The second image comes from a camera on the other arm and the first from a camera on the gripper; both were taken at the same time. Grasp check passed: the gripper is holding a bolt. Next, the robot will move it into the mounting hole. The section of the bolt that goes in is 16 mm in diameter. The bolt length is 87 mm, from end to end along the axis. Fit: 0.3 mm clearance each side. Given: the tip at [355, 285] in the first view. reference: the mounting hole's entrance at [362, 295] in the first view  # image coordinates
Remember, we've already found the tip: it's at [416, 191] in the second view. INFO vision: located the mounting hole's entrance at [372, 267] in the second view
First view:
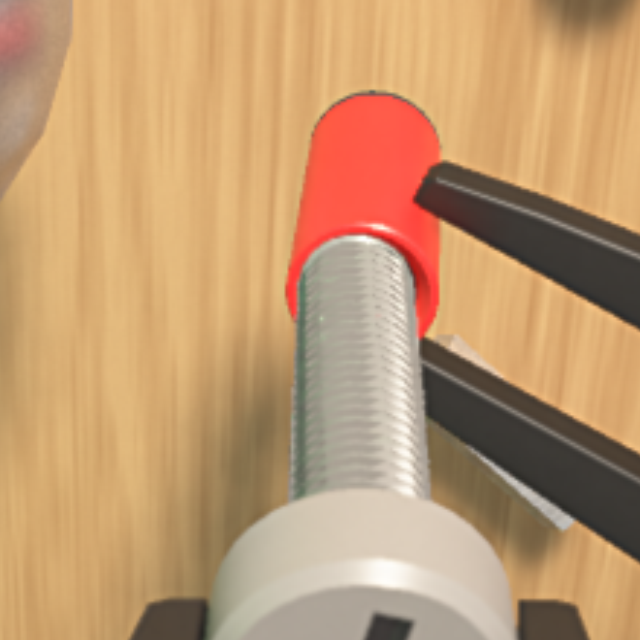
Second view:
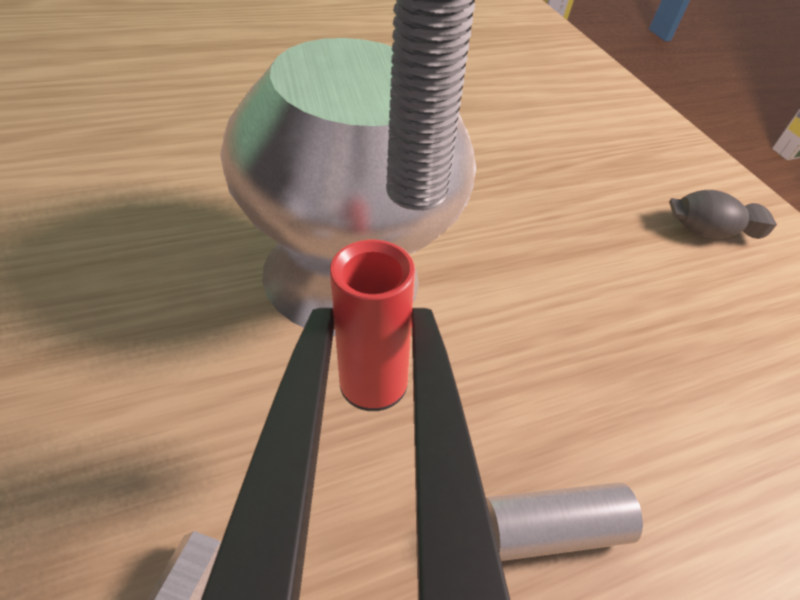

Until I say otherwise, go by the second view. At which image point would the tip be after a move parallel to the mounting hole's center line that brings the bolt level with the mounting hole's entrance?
[412, 254]
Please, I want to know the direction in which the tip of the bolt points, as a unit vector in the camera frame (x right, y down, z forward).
[-0.05, 0.64, 0.77]
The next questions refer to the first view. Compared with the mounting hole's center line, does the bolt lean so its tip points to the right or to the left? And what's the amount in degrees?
Left, 3°
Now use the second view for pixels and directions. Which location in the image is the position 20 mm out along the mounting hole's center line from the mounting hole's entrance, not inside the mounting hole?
[371, 209]
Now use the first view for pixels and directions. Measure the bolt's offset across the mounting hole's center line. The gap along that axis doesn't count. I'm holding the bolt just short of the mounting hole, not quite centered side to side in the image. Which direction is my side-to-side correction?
Rightward.
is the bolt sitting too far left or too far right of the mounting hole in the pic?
too far left
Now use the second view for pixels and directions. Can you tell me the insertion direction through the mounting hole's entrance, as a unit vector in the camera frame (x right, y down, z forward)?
[-0.03, 0.67, 0.74]
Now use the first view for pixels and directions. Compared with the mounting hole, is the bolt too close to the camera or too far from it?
Too close
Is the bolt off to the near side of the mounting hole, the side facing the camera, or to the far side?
near
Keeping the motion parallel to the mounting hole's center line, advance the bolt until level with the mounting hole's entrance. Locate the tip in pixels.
[362, 219]
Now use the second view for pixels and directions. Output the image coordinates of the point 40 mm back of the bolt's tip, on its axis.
[431, 35]
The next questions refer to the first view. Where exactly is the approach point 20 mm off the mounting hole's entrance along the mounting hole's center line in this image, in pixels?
[356, 359]
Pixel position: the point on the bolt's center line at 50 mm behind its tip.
[359, 485]
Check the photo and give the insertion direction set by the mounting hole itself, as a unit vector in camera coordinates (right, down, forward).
[-0.01, -0.56, 0.83]
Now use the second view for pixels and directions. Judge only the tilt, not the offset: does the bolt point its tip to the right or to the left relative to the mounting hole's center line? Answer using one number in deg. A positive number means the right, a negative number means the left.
-1
